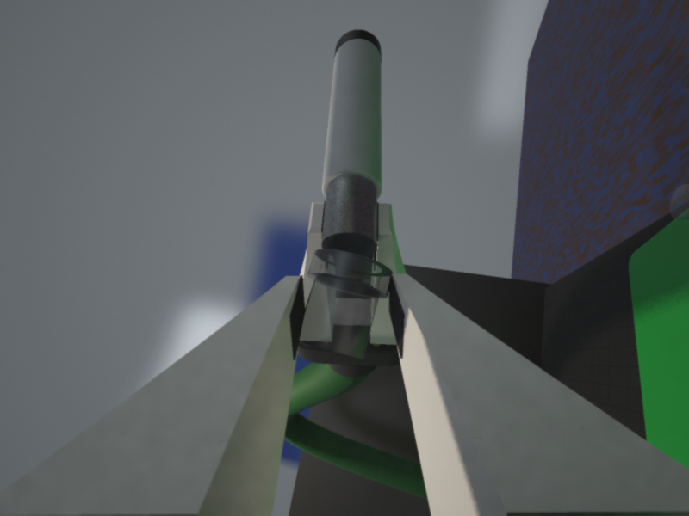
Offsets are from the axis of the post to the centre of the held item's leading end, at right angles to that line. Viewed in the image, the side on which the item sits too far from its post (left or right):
Right

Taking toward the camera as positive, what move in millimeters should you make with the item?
3 mm

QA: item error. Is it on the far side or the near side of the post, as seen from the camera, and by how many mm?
Far side, 3 mm

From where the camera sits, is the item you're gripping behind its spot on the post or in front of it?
Behind

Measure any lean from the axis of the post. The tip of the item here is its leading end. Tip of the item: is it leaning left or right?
Right.

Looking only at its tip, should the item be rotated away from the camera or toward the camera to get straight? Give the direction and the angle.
Away from the camera, 13°

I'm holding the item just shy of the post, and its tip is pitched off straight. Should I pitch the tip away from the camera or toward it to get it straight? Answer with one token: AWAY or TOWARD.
AWAY
